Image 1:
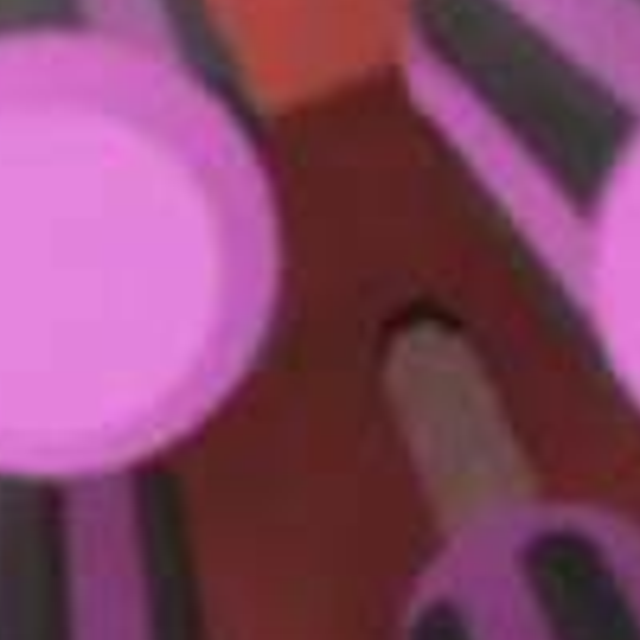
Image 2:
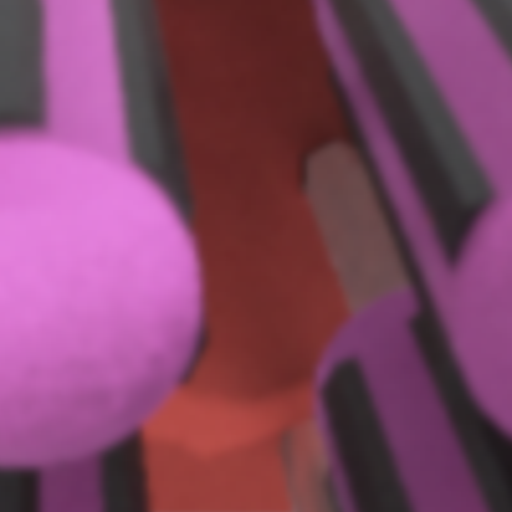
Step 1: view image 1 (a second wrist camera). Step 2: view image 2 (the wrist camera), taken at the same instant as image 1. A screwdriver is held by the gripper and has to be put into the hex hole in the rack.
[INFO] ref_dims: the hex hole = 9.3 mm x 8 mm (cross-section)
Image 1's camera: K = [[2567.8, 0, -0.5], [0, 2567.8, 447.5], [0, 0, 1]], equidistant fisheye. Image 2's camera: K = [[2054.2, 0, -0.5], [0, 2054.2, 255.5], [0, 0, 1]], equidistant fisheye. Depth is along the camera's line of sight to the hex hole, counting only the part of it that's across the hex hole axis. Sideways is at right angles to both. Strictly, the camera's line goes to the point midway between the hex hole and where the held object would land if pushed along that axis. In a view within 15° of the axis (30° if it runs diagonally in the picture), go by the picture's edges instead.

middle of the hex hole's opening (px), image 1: (421, 340)
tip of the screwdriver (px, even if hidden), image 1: (426, 361)
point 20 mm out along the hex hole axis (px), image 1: (455, 403)
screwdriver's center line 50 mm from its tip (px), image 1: (517, 576)
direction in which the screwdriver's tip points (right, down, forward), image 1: [0.01, -0.37, 0.93]
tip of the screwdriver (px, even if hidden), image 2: (336, 172)
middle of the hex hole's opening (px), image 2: (332, 172)
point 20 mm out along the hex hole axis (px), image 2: (356, 238)
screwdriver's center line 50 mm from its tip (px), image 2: (409, 341)
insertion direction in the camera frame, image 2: [0.01, -0.41, 0.91]
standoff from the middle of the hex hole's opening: 3 mm
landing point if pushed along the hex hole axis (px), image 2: (332, 163)
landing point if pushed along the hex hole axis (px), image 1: (421, 352)
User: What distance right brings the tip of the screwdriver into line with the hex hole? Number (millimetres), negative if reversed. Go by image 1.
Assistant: +1
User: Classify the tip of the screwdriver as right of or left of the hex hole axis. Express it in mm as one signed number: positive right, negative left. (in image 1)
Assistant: -1
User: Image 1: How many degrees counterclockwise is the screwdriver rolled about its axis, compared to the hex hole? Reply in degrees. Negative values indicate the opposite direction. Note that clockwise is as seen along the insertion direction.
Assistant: -0.9
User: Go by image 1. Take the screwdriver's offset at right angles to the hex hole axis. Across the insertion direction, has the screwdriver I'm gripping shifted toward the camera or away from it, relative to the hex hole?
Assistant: It has shifted away from the camera.
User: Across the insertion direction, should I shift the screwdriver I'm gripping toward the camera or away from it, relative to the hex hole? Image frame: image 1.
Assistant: I should shift it toward the camera.
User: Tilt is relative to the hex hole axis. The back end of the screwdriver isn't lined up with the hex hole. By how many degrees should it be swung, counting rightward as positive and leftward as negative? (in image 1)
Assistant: +1.5°
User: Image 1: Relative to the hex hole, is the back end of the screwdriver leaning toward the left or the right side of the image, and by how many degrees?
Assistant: Toward the left side, 1.5 degrees
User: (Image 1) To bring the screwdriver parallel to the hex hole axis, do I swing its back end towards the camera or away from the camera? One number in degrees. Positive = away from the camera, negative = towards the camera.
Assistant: -2.4
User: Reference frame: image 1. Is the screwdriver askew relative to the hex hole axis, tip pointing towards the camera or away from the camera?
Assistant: towards
